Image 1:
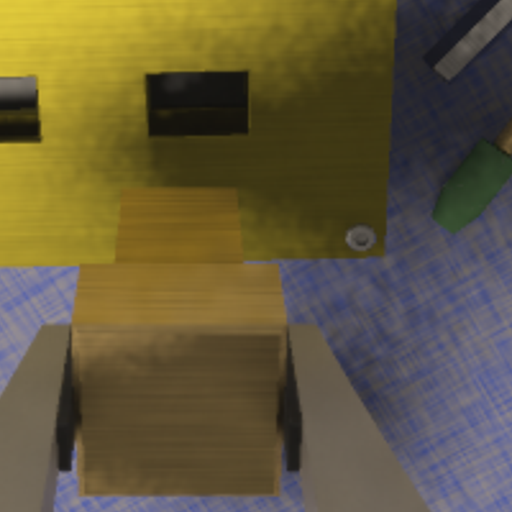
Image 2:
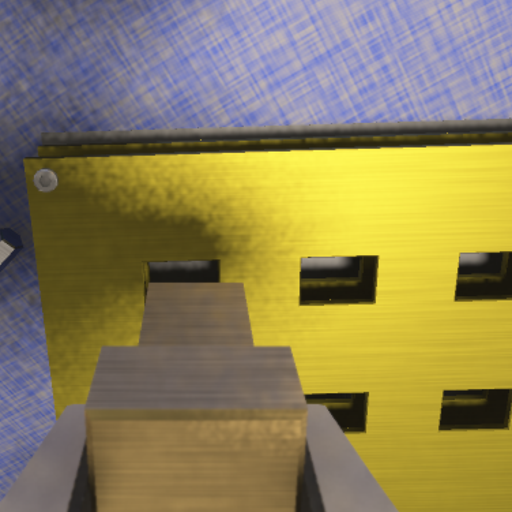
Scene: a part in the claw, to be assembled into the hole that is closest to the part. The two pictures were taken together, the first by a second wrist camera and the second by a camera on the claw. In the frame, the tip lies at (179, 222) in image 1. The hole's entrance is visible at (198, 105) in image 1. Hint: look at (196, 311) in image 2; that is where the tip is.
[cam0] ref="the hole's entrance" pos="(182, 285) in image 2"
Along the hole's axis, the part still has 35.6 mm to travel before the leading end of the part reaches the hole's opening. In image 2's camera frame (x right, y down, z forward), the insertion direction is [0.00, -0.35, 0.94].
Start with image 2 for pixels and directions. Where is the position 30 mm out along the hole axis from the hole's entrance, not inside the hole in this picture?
(179, 336)

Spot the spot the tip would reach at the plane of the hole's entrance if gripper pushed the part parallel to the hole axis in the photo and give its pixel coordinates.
(196, 254)

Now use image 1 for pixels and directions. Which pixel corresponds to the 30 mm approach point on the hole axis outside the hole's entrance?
(200, 164)

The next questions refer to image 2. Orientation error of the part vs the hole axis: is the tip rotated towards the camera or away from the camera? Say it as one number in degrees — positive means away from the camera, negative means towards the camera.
0

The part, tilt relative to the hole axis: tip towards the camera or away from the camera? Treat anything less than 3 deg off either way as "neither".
neither

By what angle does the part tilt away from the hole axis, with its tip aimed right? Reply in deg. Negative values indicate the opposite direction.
0

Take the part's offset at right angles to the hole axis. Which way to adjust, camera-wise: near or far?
Far.

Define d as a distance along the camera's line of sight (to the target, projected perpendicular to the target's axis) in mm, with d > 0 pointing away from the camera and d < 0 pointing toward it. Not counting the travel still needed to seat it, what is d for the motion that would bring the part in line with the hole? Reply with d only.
9

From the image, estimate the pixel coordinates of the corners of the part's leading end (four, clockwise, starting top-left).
(148, 282), (243, 282), (241, 339), (150, 339)

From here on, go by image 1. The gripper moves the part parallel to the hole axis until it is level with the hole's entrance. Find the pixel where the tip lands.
(179, 146)

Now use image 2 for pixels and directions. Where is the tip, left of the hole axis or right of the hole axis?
right

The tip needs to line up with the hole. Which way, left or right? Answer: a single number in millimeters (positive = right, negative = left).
-4

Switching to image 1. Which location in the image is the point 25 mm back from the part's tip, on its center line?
(179, 291)

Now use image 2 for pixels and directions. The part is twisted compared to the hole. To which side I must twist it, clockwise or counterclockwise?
Counterclockwise

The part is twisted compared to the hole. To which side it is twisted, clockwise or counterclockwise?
Clockwise
